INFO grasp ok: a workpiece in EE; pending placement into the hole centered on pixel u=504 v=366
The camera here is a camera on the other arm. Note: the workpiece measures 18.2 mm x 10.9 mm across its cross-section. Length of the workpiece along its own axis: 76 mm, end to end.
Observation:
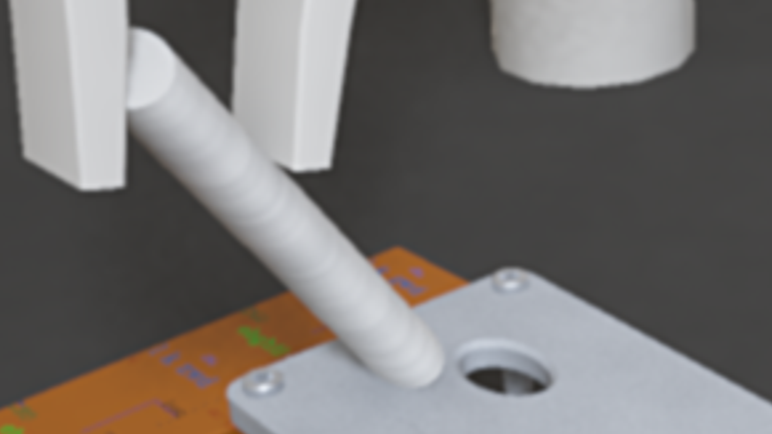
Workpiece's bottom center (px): (401, 350)
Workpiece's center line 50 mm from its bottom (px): (235, 178)
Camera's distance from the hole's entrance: 29.5 cm
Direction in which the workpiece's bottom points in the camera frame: [0.32, 0.54, 0.78]
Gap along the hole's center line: 3 mm
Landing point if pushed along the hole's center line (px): (403, 368)
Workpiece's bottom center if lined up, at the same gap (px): (503, 348)
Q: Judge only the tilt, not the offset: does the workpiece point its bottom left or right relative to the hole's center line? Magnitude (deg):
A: Right, 23 degrees
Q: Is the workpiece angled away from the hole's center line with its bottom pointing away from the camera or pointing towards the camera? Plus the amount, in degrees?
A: Away, 26 degrees
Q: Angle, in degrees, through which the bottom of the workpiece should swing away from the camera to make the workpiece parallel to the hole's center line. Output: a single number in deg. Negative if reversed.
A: -26
